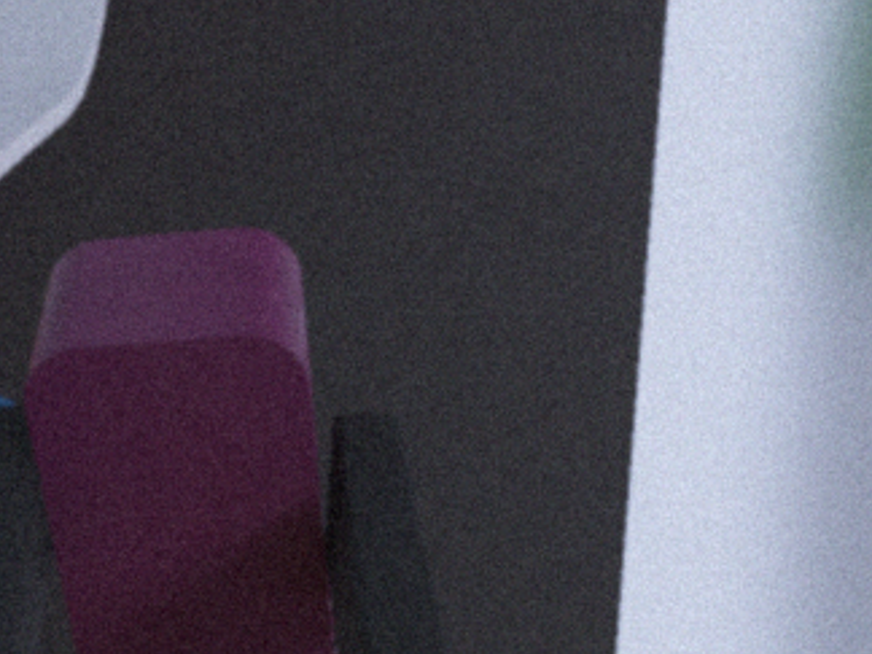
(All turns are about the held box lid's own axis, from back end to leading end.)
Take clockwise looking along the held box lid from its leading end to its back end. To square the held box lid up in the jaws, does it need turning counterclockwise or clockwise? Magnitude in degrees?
Counterclockwise, 8°

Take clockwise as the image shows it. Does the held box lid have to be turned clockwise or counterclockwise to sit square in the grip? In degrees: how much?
Clockwise, 8°
